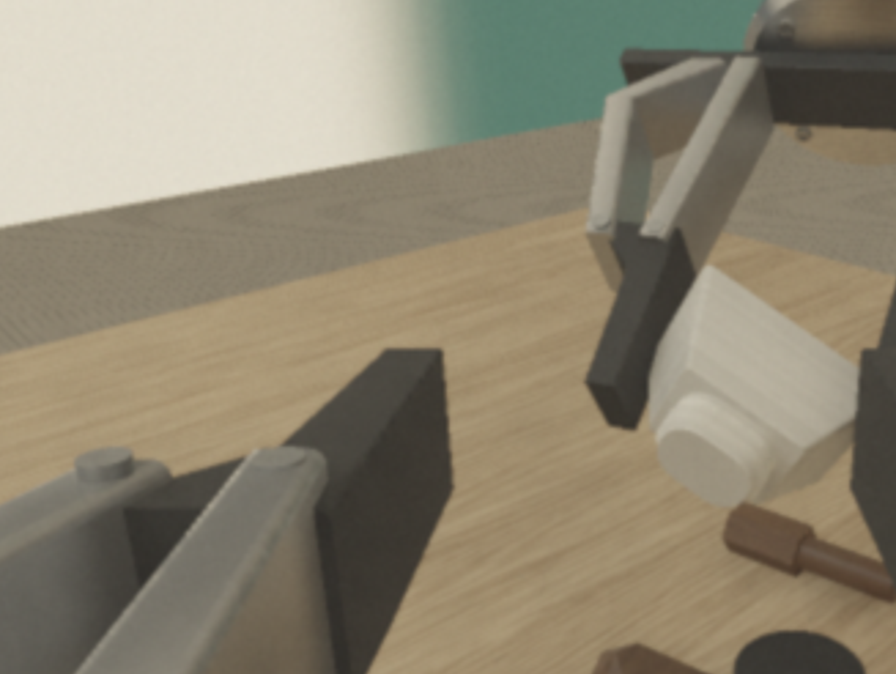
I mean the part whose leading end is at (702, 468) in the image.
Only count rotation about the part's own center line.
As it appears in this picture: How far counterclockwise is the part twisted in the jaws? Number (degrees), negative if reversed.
-31
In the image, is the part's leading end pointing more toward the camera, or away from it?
Toward
